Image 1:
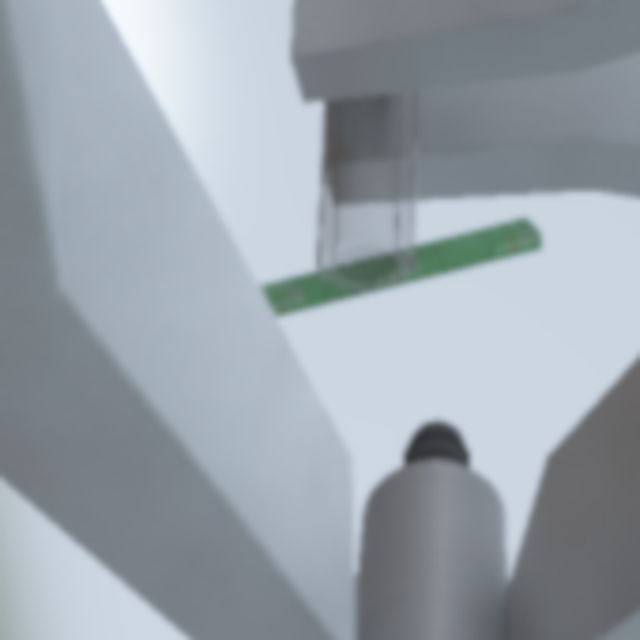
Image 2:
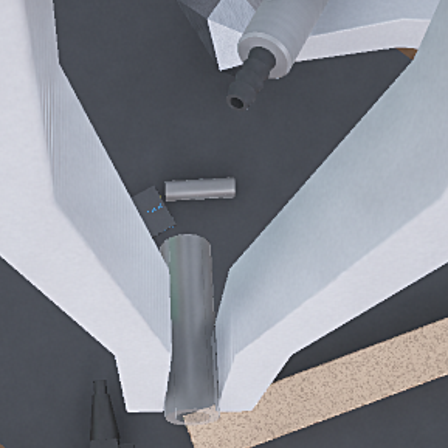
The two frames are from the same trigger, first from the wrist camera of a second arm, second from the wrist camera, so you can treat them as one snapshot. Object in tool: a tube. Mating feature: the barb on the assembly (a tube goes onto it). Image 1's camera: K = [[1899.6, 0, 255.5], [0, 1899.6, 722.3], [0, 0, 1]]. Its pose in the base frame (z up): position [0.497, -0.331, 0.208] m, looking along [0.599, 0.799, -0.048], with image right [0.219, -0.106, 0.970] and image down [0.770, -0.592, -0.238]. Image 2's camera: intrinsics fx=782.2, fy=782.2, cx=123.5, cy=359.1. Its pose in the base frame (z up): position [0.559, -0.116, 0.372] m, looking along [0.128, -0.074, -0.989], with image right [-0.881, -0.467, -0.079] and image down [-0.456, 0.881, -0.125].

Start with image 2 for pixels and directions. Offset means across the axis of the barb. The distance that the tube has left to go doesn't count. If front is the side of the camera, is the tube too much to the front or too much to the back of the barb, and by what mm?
Too much to the back, 6.4 mm.
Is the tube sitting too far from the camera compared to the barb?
Yes
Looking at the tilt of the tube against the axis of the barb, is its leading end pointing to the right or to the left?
Left
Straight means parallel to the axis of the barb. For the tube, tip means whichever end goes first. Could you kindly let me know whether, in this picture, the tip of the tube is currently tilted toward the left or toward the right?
The tip is tilted toward the left.
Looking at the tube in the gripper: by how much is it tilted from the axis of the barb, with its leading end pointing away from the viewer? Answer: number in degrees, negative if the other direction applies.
10
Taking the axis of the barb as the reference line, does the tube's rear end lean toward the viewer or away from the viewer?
Toward
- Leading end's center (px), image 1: (365,264)
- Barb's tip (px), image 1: (437,443)
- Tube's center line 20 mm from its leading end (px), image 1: (370,104)
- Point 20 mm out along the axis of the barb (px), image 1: (441,337)
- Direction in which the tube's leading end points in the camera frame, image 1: [-0.05, 0.93, -0.37]
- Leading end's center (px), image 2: (185,246)
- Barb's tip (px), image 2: (236,102)
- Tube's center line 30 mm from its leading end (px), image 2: (191,389)
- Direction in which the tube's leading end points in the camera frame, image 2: [-0.01, -0.93, 0.37]
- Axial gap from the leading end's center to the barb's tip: 0.0297 m
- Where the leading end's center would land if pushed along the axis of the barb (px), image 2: (249,132)
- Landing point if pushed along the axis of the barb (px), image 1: (348,413)
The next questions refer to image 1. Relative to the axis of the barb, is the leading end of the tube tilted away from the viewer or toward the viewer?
Away
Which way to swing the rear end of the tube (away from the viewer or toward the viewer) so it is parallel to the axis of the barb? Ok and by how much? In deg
Away, 29 degrees
